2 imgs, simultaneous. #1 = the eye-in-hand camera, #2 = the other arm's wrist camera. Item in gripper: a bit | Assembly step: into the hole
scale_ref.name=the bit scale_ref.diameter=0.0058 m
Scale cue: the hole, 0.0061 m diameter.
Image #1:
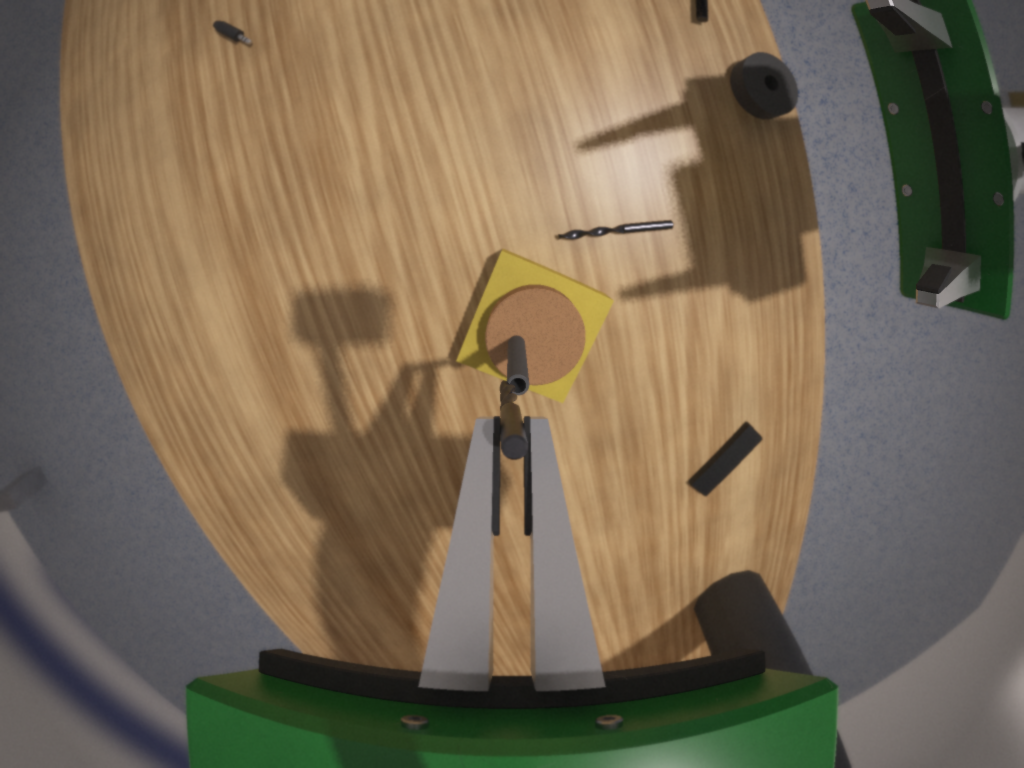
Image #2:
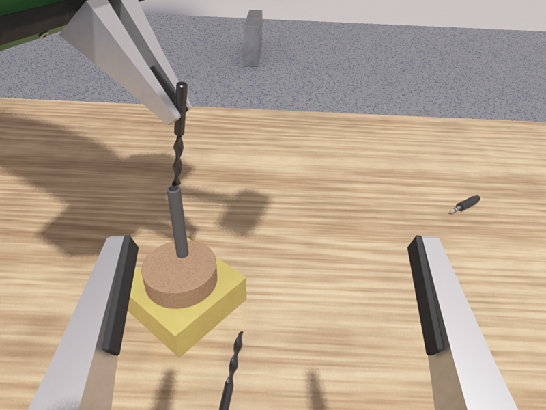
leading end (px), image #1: (507, 386)
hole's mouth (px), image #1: (518, 385)
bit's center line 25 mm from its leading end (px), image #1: (509, 402)
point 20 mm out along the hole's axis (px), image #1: (518, 408)
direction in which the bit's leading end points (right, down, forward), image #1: [-0.03, -0.19, 0.98]
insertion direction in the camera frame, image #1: [0.00, -0.37, 0.93]
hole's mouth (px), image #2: (173, 188)
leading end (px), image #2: (176, 184)
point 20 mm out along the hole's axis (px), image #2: (169, 160)
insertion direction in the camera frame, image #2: [-0.04, 0.80, 0.60]
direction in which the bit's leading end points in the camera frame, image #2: [-0.21, 0.73, 0.66]
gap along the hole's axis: 0.6 mm
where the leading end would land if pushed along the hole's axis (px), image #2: (176, 184)
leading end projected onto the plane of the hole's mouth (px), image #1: (507, 386)
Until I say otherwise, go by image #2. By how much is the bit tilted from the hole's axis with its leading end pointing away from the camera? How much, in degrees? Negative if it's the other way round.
8
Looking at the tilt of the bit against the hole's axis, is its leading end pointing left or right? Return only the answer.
left
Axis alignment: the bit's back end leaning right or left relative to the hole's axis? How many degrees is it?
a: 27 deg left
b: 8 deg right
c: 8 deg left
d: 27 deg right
b
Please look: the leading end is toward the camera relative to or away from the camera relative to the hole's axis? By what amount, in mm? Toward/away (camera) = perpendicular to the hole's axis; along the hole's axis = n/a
3.5 mm away
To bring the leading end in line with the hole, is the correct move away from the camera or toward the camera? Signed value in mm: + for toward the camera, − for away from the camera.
3.5
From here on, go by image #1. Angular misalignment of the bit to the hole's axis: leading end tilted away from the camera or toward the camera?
away
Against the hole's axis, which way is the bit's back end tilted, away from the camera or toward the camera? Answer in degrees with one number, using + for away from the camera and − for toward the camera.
-11
